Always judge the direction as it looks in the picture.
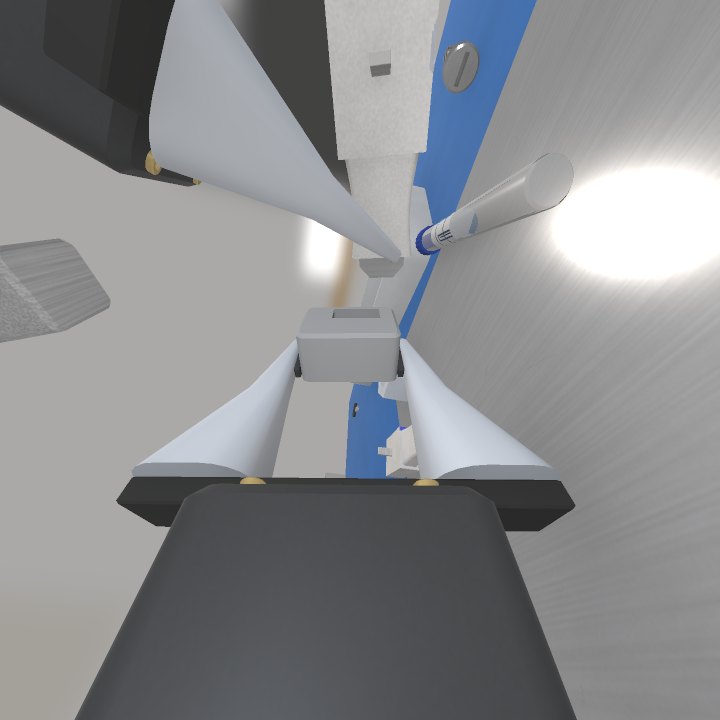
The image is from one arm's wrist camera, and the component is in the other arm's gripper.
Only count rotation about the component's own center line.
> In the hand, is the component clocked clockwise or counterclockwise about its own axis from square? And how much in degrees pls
18.9° clockwise

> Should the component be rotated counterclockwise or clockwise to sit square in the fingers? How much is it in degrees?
18.9° counterclockwise
